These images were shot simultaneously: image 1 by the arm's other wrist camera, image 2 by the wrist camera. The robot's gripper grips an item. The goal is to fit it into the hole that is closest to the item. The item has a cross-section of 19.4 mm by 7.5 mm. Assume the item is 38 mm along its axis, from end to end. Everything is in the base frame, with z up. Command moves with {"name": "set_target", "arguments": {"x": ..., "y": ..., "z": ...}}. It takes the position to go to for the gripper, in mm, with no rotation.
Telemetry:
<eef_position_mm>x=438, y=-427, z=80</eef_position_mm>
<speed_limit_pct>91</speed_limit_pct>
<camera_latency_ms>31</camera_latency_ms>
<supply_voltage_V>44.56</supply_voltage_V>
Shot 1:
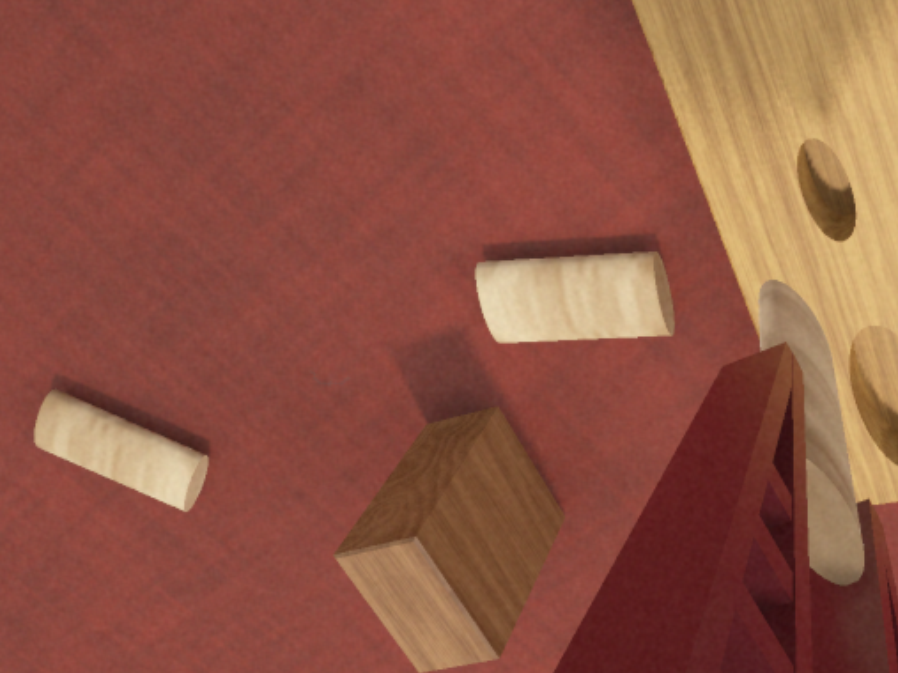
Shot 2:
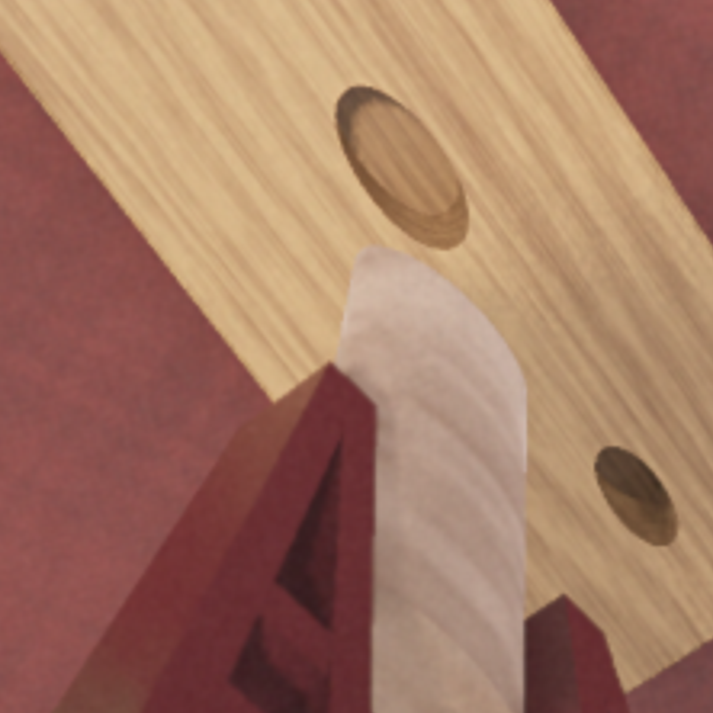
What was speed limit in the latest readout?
91%

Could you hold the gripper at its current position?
{"name": "set_target", "arguments": {"x": 438, "y": -427, "z": 80}}
